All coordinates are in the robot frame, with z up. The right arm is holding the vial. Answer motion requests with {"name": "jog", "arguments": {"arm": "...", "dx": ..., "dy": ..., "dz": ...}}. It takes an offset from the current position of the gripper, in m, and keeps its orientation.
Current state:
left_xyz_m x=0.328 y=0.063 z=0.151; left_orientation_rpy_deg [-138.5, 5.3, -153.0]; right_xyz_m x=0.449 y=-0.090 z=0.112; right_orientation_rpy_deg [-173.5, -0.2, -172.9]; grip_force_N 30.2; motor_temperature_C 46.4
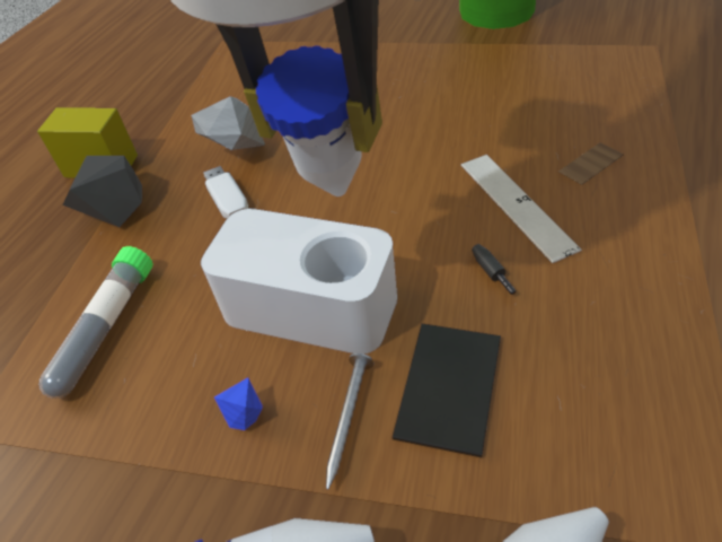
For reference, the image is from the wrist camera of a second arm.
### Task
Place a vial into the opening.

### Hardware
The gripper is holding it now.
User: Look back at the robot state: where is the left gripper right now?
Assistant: x=0.328 y=0.063 z=0.151
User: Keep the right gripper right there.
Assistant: {"name": "jog", "arguments": {"arm": "right", "dx": 0.000, "dy": 0.000, "dz": 0.000}}
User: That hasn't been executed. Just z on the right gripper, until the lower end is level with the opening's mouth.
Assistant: {"name": "jog", "arguments": {"arm": "right", "dx": 0.000, "dy": 0.000, "dz": -0.027}}
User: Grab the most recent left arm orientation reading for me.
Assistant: [-138.5, 5.3, -153.0]
